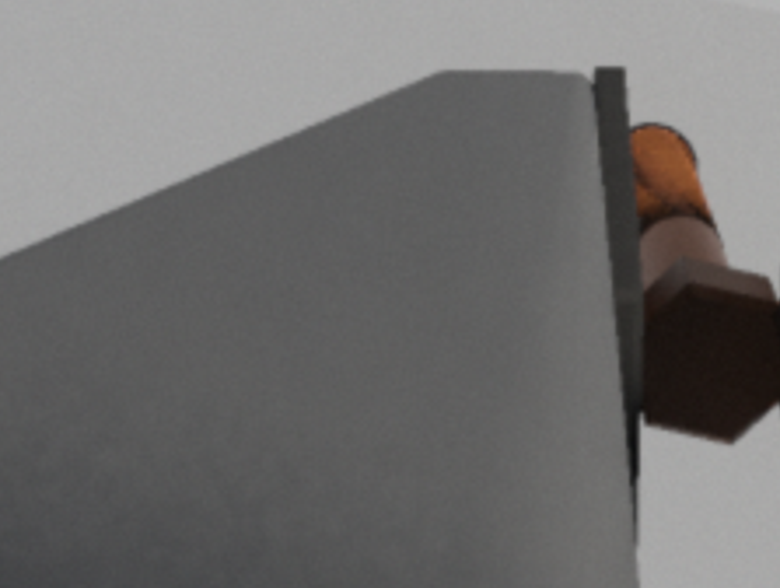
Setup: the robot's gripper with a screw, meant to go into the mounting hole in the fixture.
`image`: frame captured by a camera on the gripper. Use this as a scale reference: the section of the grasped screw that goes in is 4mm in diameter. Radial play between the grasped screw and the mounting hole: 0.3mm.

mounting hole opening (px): (650, 170)
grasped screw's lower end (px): (650, 165)
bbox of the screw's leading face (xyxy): [609, 125, 692, 204]
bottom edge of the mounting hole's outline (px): (650, 218)
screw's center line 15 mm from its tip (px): (685, 279)
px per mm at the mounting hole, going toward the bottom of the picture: 20.6
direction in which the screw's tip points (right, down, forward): [-0.06, -0.35, 0.94]
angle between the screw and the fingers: 6°

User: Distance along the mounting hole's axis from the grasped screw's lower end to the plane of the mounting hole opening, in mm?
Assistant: Can't tell exactly when looking along the axis: probably 0 to 10 mm. A side view would help.
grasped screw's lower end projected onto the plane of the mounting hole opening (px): (650, 164)

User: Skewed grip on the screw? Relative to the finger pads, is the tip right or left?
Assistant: left

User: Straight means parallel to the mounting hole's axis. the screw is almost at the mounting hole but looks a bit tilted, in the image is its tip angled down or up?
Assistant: its tip is angled up.

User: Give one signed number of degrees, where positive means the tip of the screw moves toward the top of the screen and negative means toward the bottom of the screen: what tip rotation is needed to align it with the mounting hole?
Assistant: -10

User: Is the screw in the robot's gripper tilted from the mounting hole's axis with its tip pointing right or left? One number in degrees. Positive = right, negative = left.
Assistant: 0

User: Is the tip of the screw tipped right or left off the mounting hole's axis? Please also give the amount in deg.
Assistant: 0°
